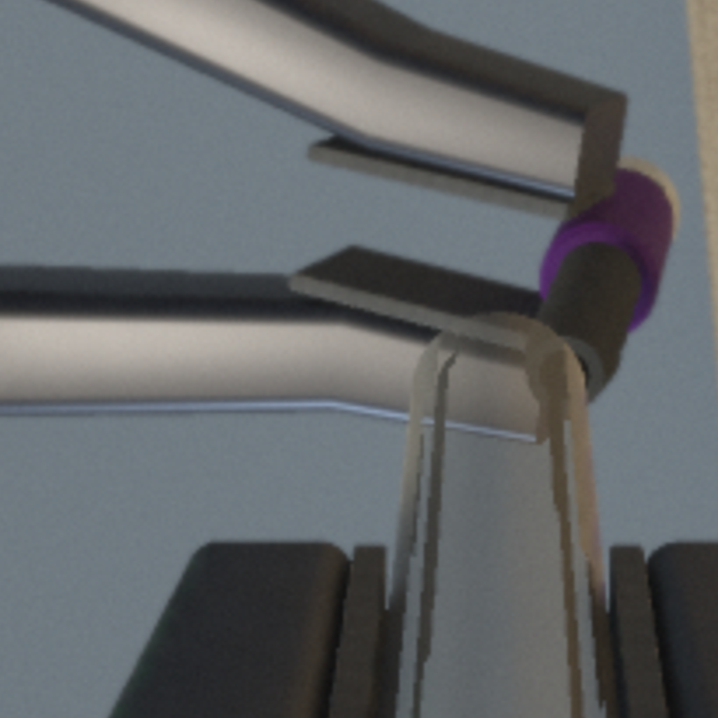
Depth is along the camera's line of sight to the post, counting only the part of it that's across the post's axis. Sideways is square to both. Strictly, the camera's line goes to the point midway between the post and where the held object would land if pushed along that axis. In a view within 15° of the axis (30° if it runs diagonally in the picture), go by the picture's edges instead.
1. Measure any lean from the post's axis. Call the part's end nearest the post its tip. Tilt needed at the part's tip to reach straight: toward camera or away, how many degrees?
Away, 2°
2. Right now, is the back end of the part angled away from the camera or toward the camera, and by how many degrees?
Away from the camera, 2 degrees
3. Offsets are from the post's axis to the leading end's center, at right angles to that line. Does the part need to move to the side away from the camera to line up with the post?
Yes
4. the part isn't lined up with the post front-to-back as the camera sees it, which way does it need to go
back, away from the camera
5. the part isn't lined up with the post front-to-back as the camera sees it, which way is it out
forward, toward the camera
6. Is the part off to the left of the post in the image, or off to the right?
It's off to the left.
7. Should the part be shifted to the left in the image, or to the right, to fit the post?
It should be shifted to the right.
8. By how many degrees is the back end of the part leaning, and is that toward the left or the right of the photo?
10°, toward the right.
